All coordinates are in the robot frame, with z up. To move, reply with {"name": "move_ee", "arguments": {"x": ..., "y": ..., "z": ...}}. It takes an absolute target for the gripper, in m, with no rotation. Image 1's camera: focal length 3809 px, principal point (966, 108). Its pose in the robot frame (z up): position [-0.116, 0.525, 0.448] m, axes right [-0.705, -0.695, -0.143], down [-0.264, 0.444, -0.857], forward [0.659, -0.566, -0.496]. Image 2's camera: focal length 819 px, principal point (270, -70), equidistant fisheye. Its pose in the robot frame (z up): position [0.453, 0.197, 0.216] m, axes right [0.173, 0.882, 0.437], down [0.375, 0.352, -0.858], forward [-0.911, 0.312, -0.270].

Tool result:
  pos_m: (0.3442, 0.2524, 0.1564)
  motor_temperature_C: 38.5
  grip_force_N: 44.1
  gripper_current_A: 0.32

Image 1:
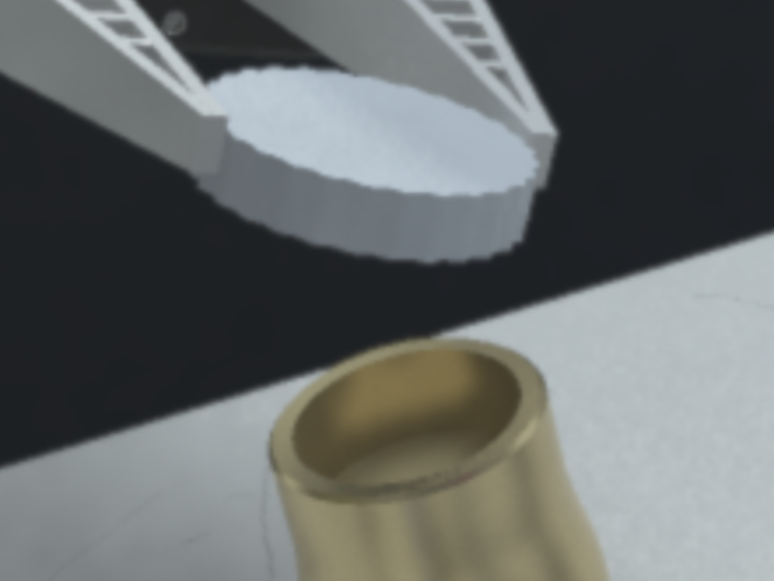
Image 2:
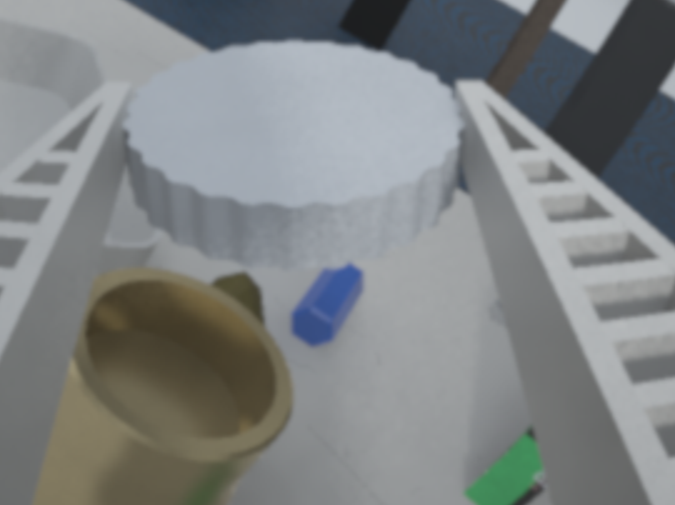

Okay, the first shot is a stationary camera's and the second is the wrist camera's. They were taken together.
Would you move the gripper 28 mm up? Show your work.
Now at (0.3442, 0.2524, 0.1564)
Move by (0.0000, 0.0000, 0.0280)
x: 0.3442 + 0.0000 = 0.3442
y: 0.2524 + 0.0000 = 0.2524
z: 0.1564 + 0.0280 = 0.1844
So: {"name": "move_ee", "arguments": {"x": 0.3442, "y": 0.2524, "z": 0.1844}}
